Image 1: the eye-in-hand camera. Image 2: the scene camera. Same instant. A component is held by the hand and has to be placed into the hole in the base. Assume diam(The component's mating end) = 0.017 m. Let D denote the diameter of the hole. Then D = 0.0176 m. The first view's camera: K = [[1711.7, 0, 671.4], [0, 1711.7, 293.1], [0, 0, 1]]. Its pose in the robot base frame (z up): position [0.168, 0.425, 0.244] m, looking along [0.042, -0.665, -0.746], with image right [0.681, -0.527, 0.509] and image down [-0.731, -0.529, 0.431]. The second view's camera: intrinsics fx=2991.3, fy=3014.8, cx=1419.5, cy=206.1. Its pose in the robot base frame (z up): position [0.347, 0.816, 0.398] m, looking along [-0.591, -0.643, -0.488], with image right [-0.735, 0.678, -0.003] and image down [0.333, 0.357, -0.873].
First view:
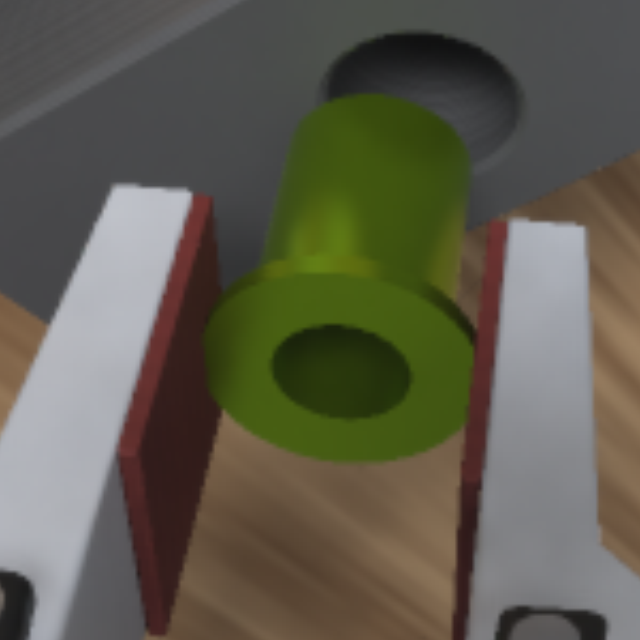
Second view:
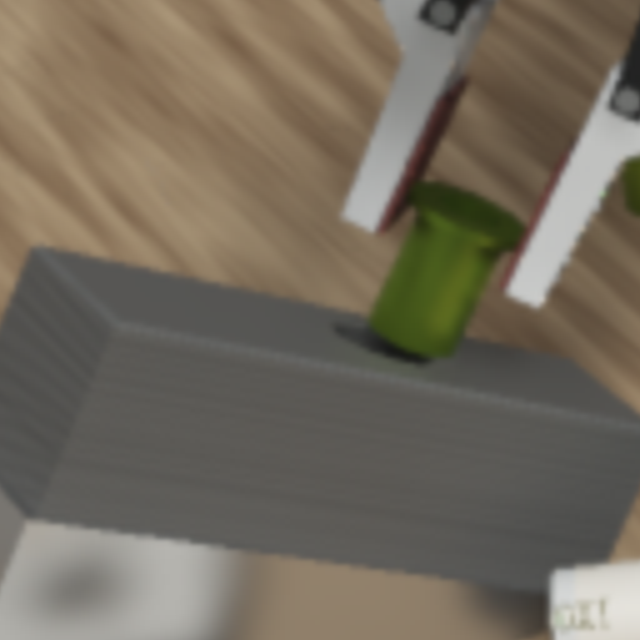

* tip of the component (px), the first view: (380, 166)
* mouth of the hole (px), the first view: (422, 110)
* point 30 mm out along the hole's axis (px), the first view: (402, 372)
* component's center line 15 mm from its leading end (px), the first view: (359, 278)
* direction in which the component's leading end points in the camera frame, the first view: [0.00, -0.70, 0.71]
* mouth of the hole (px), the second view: (382, 342)
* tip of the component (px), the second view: (411, 334)
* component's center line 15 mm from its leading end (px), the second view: (445, 263)
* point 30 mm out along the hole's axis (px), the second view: (445, 192)
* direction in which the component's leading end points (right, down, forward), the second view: [-0.47, 0.87, 0.15]
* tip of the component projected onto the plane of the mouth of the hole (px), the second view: (407, 344)
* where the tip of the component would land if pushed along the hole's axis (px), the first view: (381, 151)
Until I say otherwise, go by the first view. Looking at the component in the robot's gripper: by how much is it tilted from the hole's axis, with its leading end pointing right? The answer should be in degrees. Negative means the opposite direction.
3.2
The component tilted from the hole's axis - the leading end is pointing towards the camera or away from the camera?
away
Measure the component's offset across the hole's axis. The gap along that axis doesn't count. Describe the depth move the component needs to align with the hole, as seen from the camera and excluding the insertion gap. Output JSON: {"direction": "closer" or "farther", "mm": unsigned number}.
{"direction": "closer", "mm": 6}
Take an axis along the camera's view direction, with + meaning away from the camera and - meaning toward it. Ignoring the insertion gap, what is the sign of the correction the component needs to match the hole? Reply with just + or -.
-
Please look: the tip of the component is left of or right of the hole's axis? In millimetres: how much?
3 mm left
